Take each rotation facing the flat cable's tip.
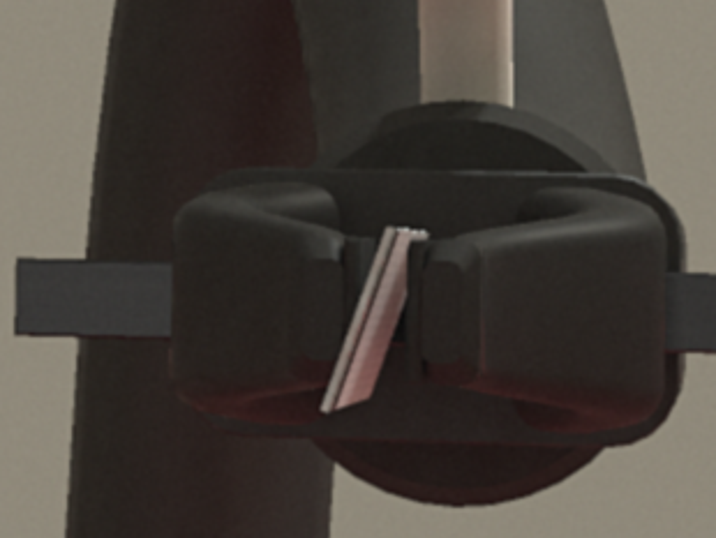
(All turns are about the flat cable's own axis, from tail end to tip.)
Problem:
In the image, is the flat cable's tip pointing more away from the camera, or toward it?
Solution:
toward
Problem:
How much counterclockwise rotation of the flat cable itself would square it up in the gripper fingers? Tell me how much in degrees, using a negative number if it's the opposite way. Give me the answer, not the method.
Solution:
19
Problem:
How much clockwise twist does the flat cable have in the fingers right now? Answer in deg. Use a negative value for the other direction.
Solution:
19
